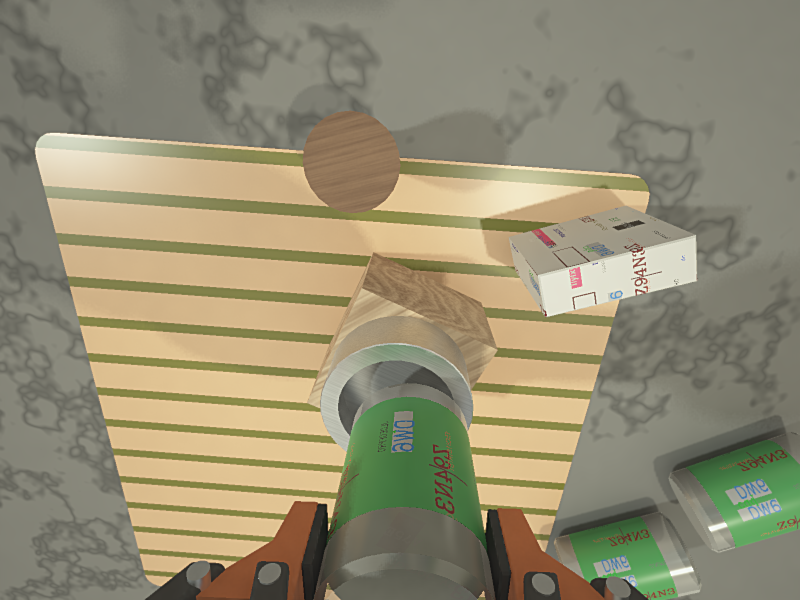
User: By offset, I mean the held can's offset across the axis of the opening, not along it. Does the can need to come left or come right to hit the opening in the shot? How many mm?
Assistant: Left, 5 mm
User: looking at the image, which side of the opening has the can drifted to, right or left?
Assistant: right
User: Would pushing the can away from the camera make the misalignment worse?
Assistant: Yes
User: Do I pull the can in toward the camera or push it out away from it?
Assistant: Pull it in toward the camera, 5 mm.
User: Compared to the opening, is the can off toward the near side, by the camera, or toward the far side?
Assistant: Toward the far side, 5 mm.
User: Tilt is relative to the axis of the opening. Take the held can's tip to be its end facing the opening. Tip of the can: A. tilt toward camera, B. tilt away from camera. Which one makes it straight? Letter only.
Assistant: A
